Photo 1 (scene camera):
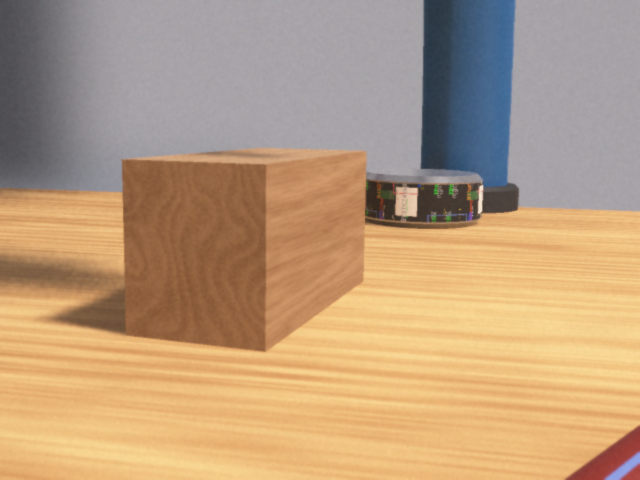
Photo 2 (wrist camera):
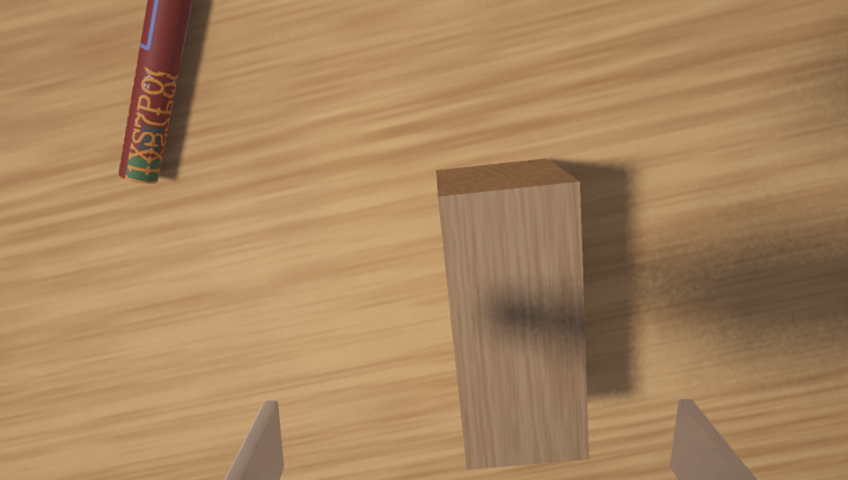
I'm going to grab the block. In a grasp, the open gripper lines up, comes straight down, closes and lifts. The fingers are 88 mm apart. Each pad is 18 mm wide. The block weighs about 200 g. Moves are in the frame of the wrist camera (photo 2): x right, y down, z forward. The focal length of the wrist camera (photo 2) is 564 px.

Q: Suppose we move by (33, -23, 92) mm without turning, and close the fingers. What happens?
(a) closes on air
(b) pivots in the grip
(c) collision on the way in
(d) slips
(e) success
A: e
